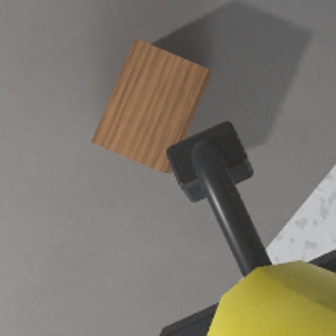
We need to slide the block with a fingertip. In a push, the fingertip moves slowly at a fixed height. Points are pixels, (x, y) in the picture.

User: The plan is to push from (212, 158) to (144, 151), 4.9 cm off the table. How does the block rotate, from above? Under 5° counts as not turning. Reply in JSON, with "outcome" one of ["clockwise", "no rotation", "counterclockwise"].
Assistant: {"outcome": "clockwise"}
